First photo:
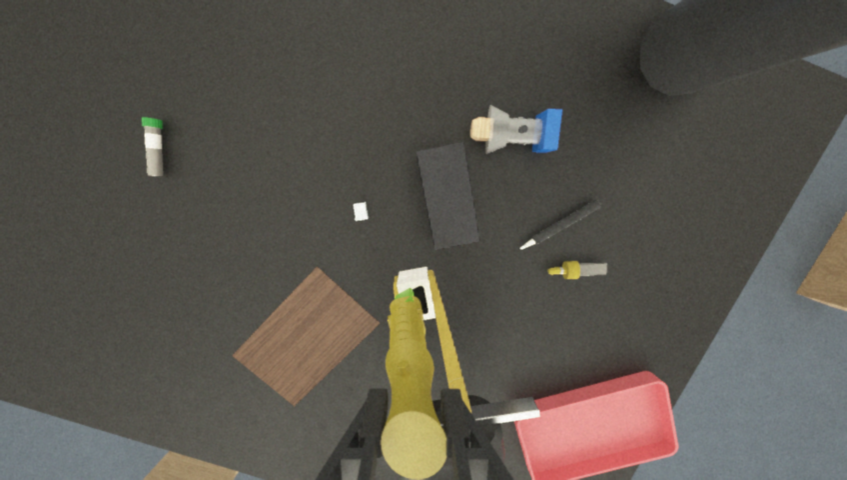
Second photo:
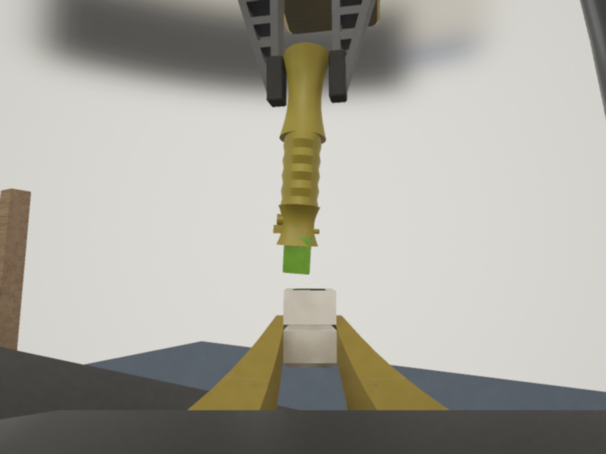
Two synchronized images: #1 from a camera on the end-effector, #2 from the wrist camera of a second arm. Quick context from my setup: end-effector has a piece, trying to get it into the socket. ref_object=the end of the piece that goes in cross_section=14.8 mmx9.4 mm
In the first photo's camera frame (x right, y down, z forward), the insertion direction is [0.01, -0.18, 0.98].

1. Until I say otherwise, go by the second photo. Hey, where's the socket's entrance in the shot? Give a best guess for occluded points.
[309, 289]
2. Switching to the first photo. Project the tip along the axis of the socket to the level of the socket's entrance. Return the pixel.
[406, 297]
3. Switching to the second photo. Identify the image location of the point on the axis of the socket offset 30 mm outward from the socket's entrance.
[309, 203]
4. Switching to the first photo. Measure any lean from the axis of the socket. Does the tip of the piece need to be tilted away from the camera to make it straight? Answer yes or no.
yes
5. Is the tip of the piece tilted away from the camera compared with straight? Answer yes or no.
no
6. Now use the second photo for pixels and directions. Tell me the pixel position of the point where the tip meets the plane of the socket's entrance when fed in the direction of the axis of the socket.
[295, 289]
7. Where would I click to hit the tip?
[295, 272]
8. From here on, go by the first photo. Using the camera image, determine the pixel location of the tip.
[405, 301]
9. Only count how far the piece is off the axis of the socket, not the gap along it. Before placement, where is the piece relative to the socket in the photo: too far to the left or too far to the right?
It's too far to the left.
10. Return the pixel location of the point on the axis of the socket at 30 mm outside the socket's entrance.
[415, 329]
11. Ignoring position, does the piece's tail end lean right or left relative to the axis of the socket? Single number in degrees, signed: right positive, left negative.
4
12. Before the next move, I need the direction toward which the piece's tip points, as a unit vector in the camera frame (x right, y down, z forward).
[-0.06, -0.26, 0.96]
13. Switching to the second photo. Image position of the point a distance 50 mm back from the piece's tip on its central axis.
[303, 131]
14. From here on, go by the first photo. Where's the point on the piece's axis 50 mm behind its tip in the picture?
[410, 372]
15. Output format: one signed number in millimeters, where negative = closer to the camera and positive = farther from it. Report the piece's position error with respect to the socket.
-2.0
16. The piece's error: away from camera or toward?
Toward the camera.
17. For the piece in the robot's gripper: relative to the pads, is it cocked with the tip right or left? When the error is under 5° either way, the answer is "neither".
neither
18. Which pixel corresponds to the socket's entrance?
[416, 301]
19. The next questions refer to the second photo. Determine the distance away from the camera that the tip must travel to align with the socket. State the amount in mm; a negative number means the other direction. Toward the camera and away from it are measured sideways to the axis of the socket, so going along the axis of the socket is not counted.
-3.2
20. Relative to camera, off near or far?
Far
